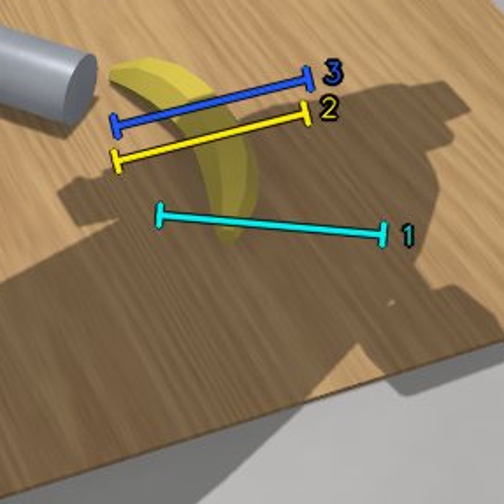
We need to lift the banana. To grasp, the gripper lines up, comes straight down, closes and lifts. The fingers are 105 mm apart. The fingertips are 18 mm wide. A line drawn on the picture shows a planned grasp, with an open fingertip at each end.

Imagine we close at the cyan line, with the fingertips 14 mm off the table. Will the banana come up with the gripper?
No.
